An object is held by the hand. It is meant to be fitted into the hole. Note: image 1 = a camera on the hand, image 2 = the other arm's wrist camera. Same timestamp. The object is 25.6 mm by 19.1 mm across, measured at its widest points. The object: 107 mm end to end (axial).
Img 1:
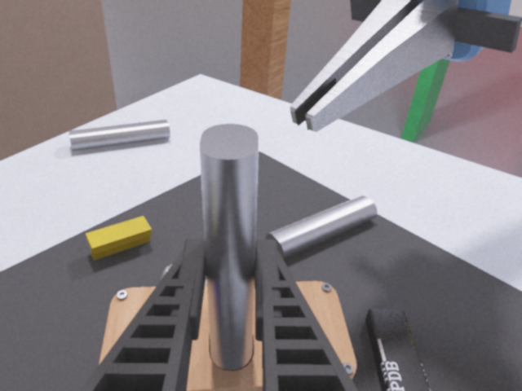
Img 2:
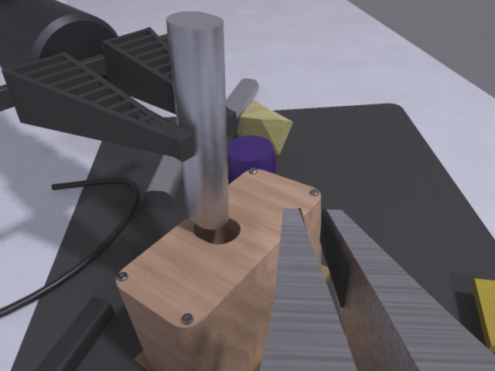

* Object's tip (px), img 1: (231, 345)
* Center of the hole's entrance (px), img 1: (231, 342)
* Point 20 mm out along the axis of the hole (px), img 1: (232, 319)
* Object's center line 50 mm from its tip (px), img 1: (230, 267)
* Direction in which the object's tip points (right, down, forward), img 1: [-0.03, 0.83, 0.56]
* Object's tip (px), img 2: (207, 214)
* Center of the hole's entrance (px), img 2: (216, 228)
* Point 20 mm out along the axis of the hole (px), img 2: (211, 200)
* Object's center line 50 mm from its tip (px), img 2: (202, 139)
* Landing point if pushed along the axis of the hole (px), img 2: (209, 225)
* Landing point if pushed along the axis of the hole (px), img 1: (231, 353)
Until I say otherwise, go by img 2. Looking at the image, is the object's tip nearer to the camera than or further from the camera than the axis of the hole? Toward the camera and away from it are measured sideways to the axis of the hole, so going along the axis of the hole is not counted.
Further
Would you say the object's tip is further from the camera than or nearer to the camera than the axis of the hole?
Further
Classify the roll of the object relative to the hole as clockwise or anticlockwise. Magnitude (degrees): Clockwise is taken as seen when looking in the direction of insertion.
Clockwise, 5.2°
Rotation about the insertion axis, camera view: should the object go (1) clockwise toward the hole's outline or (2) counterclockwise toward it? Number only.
2
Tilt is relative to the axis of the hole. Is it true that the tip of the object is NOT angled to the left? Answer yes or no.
no
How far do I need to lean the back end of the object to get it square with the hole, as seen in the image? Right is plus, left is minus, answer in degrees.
-5.6°
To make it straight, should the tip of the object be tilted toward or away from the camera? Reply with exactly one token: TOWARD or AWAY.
TOWARD
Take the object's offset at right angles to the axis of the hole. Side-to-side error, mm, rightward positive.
-3.3 mm
